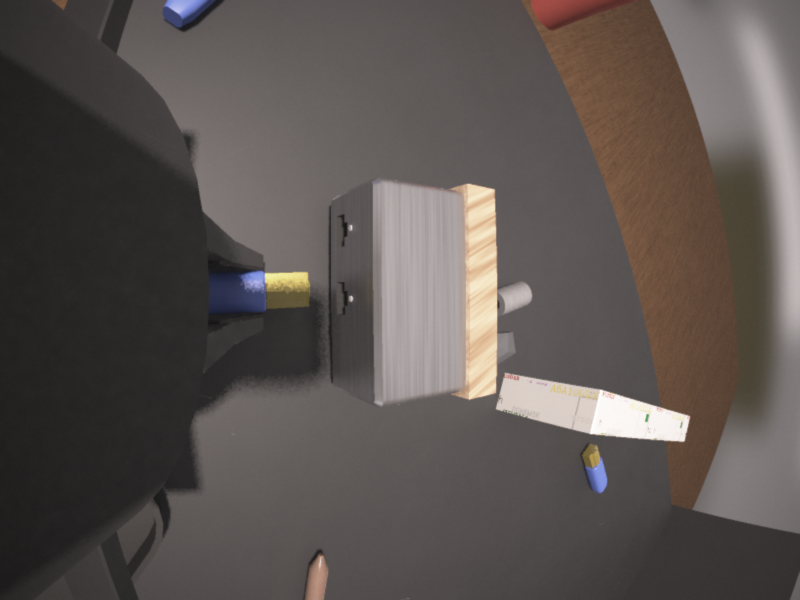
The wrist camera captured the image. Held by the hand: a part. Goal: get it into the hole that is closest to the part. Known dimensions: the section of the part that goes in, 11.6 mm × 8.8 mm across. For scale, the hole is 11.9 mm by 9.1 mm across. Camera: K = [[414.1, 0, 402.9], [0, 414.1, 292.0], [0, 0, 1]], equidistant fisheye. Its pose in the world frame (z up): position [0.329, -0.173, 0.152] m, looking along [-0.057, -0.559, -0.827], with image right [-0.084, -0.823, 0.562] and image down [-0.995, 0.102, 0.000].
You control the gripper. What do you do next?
Tilt the part's tail end 9° closer to the camera, pivoting on its tip. Shift the part 3 mm down in the image and 1 mm farther from the camera. Then push it straight in.

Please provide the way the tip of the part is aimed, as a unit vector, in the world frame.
[-0.06, -0.98, 0.16]

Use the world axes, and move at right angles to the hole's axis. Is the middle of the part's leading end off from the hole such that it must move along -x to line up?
yes

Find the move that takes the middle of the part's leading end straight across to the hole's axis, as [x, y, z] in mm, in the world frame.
[-3.3, 0.3, -0.7]

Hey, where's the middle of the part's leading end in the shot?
(306, 289)

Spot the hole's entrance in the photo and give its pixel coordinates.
(340, 298)

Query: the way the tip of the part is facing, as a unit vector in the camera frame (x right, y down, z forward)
[0.91, -0.04, 0.42]

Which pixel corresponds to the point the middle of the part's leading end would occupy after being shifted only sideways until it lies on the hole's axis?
(306, 299)

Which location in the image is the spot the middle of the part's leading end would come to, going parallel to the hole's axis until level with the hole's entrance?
(341, 289)
